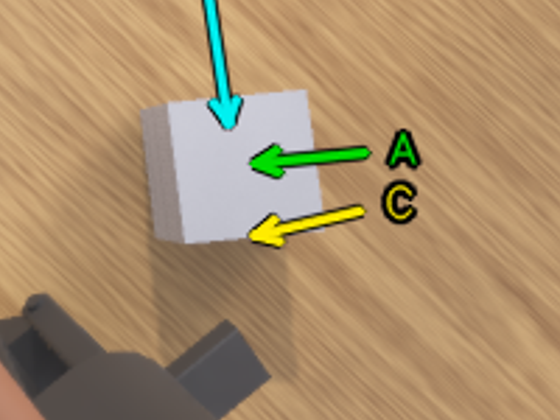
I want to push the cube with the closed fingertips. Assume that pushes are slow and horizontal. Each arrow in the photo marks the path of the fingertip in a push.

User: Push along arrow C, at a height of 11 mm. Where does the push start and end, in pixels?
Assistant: From (360, 211) to (255, 235)

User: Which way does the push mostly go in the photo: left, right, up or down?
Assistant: left

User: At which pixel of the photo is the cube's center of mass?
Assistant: (227, 166)

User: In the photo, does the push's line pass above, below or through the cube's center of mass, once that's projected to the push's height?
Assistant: Below it

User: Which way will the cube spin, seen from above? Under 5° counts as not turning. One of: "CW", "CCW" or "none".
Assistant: CW
